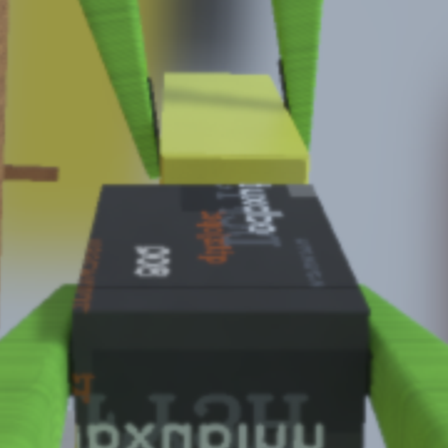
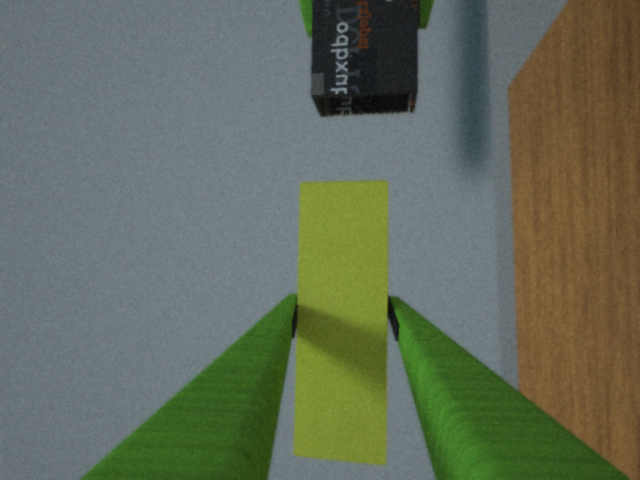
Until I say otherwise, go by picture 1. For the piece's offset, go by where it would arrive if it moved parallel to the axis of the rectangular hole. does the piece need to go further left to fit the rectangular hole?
yes

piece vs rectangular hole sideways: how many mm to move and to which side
6 mm, left
